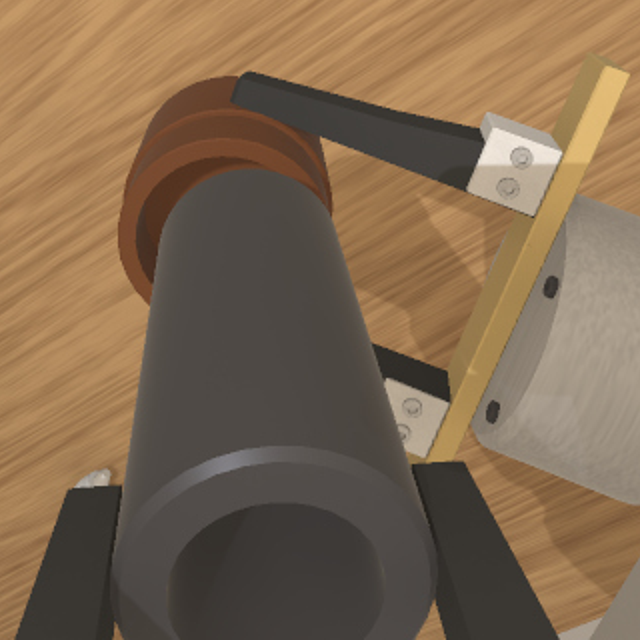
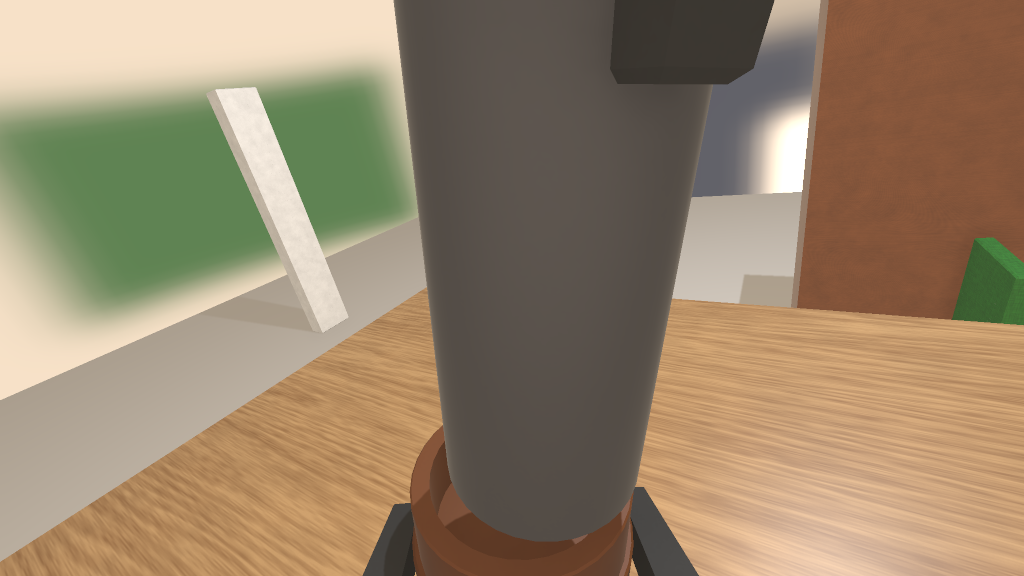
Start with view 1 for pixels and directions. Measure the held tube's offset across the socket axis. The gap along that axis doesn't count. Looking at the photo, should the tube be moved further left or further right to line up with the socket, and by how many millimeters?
Further left, 6 mm

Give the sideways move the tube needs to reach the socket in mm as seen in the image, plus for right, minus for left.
-6 mm

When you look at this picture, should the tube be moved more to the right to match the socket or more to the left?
left

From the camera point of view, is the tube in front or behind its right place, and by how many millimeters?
In front, 3 mm

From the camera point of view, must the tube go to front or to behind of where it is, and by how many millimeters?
To behind, 3 mm

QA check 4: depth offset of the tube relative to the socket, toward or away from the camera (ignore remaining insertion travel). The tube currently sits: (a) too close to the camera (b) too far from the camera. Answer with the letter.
a

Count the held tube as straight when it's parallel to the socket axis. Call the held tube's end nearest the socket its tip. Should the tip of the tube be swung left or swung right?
It should be swung right.
